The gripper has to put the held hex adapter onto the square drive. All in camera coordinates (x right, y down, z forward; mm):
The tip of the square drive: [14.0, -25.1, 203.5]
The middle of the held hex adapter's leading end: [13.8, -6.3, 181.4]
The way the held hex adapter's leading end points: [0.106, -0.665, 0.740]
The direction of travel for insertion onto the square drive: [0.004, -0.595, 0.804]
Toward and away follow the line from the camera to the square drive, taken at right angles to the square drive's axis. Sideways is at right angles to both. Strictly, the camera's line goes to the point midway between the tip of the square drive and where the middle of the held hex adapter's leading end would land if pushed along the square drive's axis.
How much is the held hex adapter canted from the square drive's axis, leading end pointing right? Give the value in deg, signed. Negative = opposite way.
6

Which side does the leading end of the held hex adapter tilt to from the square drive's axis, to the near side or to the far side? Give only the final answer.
Near side

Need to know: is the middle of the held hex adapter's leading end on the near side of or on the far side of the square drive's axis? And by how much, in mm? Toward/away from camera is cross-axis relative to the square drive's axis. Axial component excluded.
Far side, 1.9 mm
